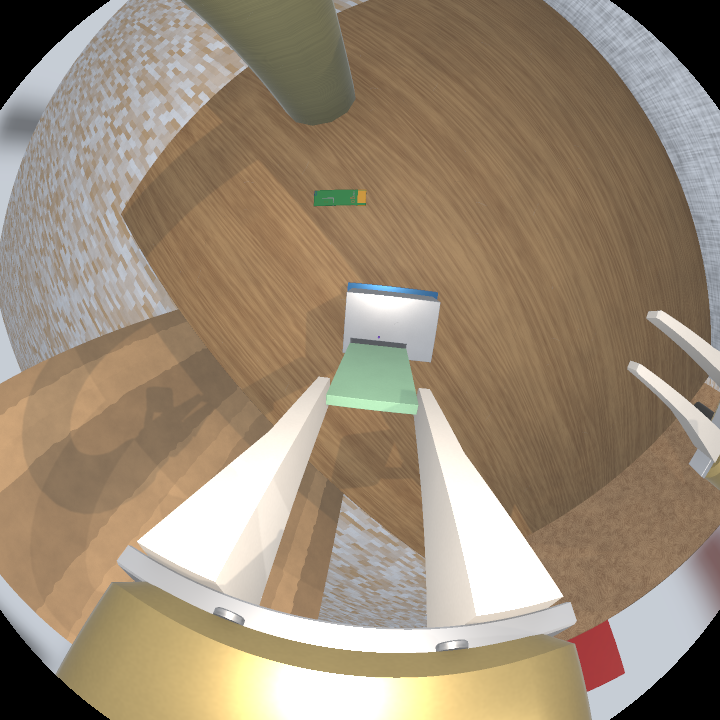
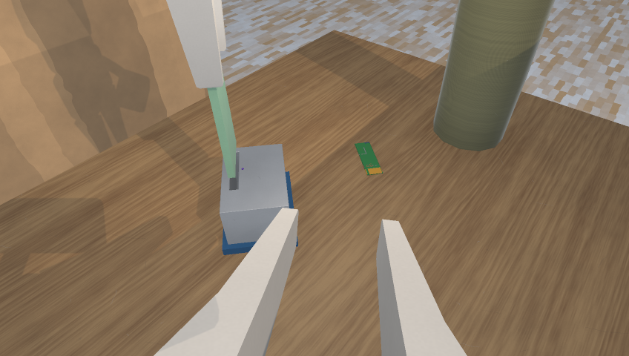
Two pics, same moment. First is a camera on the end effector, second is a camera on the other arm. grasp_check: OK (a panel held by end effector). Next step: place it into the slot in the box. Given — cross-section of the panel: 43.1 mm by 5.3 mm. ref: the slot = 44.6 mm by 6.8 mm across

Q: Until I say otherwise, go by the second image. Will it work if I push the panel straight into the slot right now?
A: Yes. It's lined up and straight, so slide it straight in.
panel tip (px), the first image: (377, 348)
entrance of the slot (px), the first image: (378, 345)
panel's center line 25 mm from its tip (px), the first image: (376, 360)
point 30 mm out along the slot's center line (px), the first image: (376, 357)
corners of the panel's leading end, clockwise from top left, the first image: (349, 342), (406, 348), (405, 355), (349, 349)
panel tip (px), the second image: (232, 159)
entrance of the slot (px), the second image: (234, 169)
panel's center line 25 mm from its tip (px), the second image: (226, 133)
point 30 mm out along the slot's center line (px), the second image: (227, 139)
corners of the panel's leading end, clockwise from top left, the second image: (229, 142), (236, 141), (235, 177), (228, 178)
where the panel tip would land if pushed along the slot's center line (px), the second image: (234, 169)
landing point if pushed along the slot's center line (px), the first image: (378, 344)
